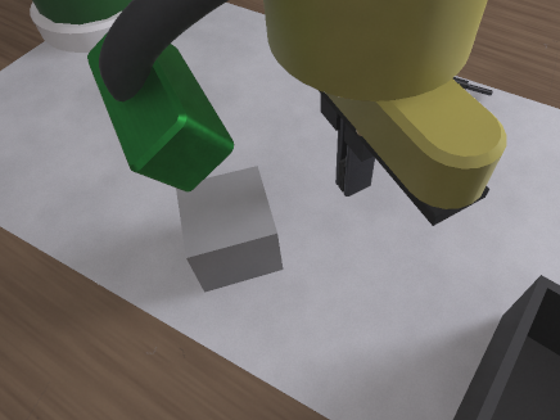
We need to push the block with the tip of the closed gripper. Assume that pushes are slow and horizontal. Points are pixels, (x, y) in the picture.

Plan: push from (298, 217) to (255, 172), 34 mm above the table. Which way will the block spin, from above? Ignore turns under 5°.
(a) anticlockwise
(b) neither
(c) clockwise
a
